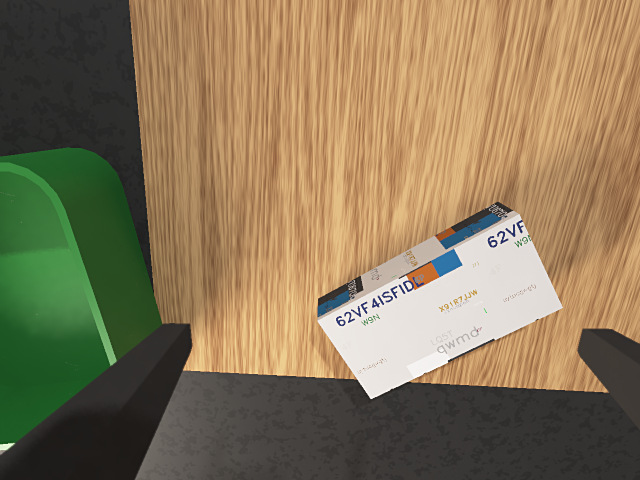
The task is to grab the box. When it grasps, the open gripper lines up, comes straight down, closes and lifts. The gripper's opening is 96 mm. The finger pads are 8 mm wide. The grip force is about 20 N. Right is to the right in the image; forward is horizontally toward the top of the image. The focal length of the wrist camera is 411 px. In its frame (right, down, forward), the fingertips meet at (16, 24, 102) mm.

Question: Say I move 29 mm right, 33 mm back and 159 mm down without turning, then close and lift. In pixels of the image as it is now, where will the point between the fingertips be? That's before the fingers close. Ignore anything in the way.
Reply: (392, 244)

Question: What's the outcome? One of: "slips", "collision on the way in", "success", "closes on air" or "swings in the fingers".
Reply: collision on the way in

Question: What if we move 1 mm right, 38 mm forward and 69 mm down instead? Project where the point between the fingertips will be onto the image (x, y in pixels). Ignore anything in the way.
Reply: (368, 149)

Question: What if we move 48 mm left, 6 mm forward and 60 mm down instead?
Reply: (237, 235)
